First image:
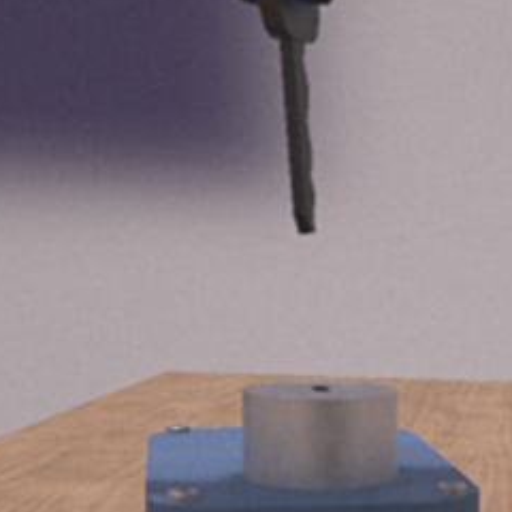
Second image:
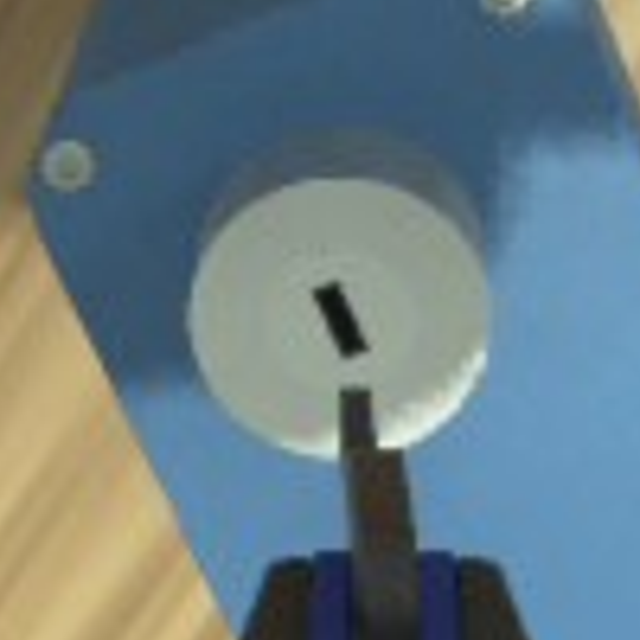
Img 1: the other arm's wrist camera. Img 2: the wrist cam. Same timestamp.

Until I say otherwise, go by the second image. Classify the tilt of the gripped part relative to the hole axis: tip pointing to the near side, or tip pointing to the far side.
Far side
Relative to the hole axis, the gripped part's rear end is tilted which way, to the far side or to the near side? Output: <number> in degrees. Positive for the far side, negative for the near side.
-3
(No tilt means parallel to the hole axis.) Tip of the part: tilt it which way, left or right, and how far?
3° to the right
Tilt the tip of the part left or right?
Right
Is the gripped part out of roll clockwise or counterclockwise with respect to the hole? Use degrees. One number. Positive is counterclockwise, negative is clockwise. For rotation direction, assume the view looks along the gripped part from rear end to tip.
-23
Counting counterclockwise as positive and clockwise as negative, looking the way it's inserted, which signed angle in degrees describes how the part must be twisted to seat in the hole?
23°
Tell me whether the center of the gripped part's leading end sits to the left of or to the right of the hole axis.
Right
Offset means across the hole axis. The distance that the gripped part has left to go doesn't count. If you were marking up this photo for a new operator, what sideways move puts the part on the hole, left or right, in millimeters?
Left, 1.2 mm
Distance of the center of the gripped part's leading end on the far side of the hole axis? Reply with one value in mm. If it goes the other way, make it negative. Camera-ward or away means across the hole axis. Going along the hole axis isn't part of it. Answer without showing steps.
-2.3
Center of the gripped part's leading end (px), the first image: [307, 233]
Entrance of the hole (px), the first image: [320, 388]
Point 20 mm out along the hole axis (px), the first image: [319, 260]
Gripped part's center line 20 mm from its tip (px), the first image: [296, 96]
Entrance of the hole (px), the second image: [340, 320]
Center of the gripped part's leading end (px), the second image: [353, 414]
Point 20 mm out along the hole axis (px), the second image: [336, 420]
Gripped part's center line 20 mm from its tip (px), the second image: [366, 523]
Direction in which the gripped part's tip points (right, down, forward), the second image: [-0.06, -0.28, 0.96]
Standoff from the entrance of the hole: 24.0 mm
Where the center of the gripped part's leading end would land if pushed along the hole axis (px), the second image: [356, 294]
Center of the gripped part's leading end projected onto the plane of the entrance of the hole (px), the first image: [308, 390]
